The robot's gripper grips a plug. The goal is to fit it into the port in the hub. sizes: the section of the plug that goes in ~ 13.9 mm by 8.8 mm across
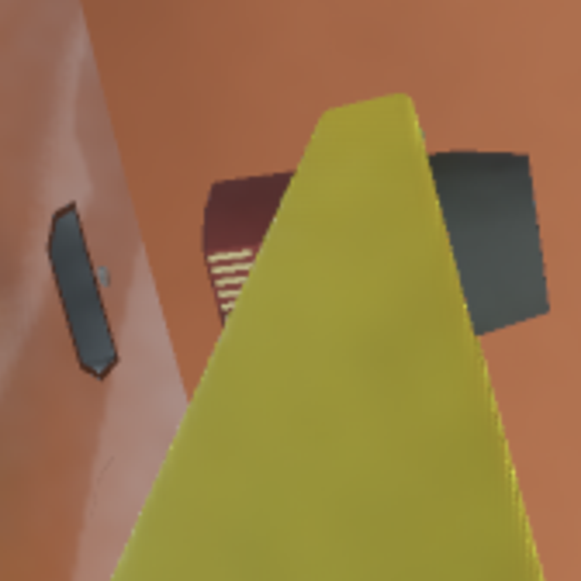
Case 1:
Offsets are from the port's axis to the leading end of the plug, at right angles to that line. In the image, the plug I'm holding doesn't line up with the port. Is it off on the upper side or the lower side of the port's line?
lower

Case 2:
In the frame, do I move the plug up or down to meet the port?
up

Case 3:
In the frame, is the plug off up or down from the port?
down

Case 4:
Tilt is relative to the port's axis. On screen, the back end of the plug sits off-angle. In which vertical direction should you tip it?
Up
